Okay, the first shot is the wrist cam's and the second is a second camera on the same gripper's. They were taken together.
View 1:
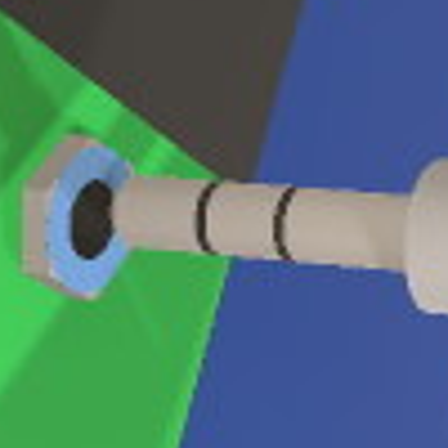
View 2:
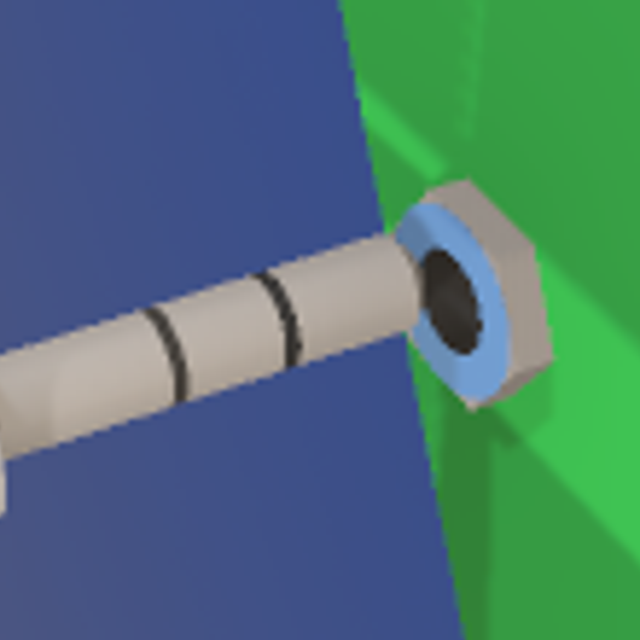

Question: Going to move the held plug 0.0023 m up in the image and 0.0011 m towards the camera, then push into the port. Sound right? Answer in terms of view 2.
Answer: No. That move goes the wrong way. Swing the held plug's back end 2° towards the camera, pivoting on its tip. Shift the held plug 0.0023 m down in the image and 0.0011 m towards the camera. Then guide it straight in.
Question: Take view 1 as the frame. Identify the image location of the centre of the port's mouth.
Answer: (92, 219)
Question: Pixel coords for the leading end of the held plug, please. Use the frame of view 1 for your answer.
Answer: (124, 210)
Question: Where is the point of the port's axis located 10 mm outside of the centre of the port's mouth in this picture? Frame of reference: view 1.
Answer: (192, 232)
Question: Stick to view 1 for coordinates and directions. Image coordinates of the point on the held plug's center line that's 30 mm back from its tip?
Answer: (436, 235)
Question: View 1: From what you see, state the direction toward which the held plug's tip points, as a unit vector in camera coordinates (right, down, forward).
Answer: [-0.95, -0.07, 0.32]
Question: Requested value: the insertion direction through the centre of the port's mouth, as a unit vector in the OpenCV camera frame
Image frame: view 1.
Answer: [-0.94, -0.11, 0.32]
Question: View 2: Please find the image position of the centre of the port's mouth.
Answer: (450, 301)
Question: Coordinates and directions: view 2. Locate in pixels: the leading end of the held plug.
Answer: (407, 277)
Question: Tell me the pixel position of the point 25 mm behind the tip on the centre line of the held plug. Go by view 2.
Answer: (41, 395)
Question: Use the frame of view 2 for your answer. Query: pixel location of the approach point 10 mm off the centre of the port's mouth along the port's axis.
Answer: (306, 347)
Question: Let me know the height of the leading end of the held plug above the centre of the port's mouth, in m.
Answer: 0.0016 m
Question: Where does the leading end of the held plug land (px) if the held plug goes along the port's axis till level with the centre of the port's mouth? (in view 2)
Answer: (430, 270)
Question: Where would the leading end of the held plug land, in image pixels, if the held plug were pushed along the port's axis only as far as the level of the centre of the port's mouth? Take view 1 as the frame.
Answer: (109, 208)
